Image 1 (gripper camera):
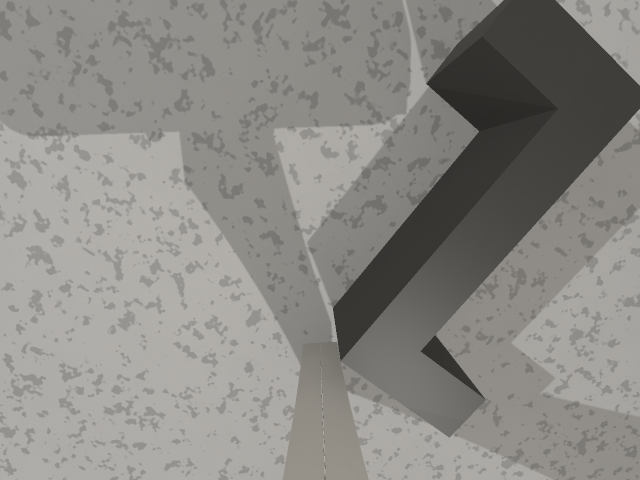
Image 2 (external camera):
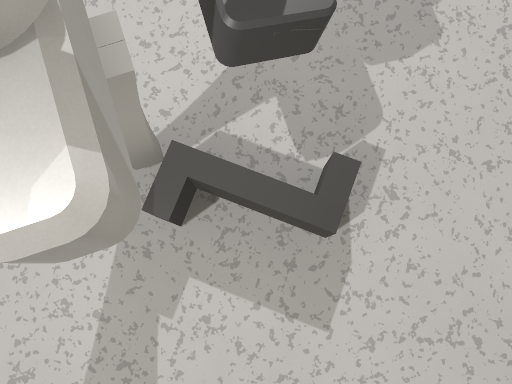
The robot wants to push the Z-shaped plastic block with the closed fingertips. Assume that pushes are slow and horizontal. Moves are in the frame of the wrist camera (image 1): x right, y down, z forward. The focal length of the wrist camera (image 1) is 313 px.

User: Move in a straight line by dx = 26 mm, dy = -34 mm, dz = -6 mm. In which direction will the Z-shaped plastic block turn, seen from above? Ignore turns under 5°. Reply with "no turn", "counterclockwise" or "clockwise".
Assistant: no turn

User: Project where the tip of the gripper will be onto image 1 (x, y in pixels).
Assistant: (396, 271)

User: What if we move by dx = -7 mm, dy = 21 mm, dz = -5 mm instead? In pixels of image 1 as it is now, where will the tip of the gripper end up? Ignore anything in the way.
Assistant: (301, 427)

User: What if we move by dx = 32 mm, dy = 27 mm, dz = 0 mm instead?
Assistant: (407, 434)

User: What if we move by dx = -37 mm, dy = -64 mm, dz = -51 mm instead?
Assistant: (140, 147)

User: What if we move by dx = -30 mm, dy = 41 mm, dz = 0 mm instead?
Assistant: (238, 472)
